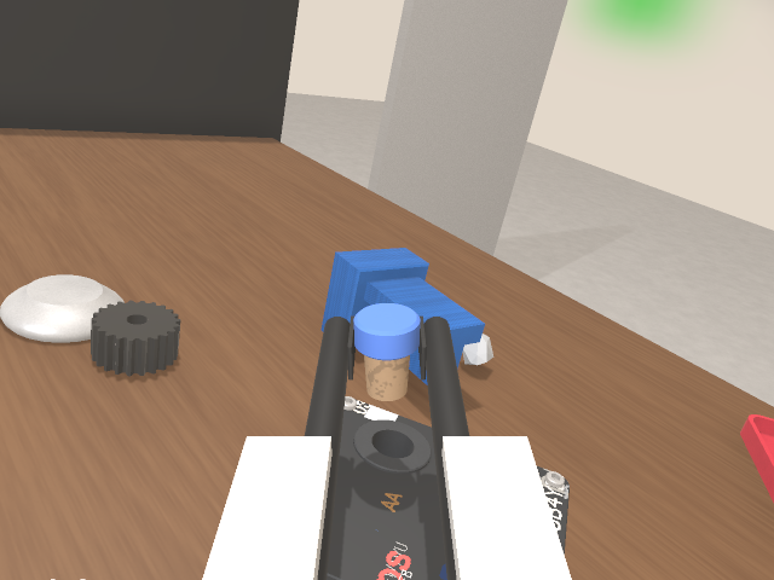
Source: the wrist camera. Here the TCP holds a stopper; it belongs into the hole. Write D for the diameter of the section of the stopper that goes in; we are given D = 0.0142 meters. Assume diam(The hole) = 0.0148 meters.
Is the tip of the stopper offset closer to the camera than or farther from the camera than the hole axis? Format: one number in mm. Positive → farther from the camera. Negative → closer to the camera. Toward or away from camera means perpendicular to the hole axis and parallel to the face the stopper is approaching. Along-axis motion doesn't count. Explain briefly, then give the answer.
Leading end at (386, 389), hole at (393, 443)
Gap along the axis ≈ 23.7 mm
Pushed straight in, it lands at (372, 448)
Its miss has a component of 10.2 px closer to the camera
Scale that way ≈ 1.86 px/mm
Offset = 10.2 / 1.86 = 5.5 mm
Final answer: -5.5

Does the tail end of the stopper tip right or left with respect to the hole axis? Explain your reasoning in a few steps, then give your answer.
Leading end at (386, 389)
20 mm back along its center line: (386, 334)
If it were straight, that would be at (400, 334)
The difference has a component of 12.8 px left
At about 3.29 px/mm, that's 12.8 / 3.29 = 3.9 mm
Its tail end leans asin(3.9 / 20) = 11° that way, so its leading end points right
Final answer: Left

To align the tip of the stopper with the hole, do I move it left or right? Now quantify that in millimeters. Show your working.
Leading end at (386, 389), hole at (393, 443)
Gap along the axis ≈ 23.7 mm
Pushed straight in, it lands at (372, 448)
Its miss has a component of 18.5 px left
Scale that way ≈ 2.98 px/mm
Offset = 18.5 / 2.98 = 6.2 mm
Final answer: Right, 6.2 mm

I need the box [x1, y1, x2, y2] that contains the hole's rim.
[371, 429, 414, 458]

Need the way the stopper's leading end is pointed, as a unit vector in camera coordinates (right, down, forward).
[0.00, 0.90, 0.43]

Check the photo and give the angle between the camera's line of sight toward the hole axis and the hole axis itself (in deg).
53°
